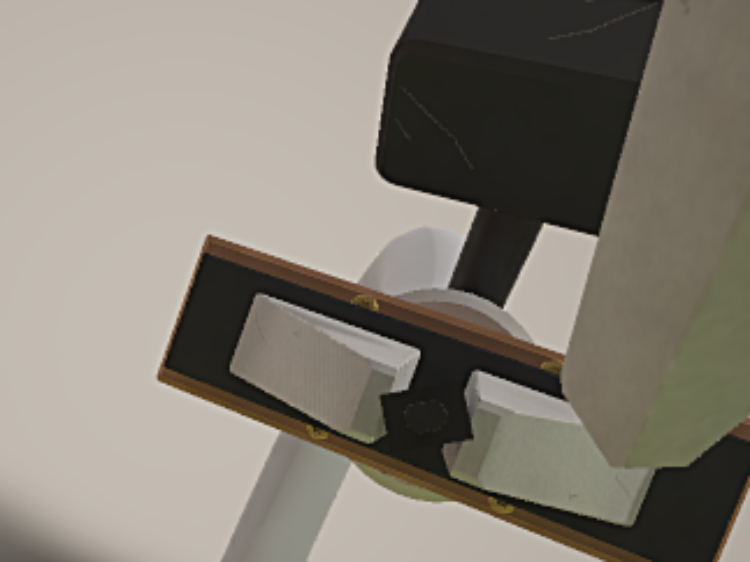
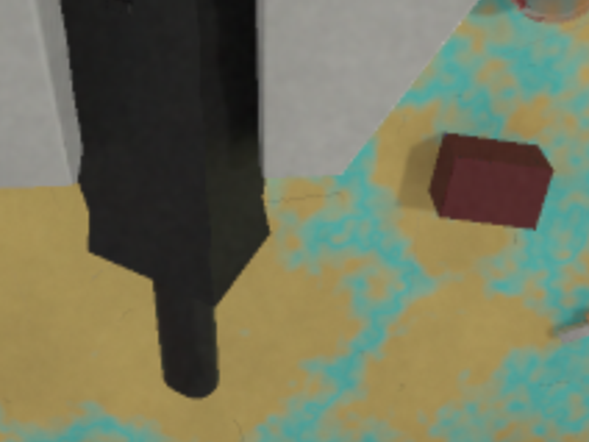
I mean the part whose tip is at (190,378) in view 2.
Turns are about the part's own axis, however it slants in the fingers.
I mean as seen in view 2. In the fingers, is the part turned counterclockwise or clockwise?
clockwise

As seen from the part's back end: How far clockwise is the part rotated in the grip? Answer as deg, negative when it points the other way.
31.3

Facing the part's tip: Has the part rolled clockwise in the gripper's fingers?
no

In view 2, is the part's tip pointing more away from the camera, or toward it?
away
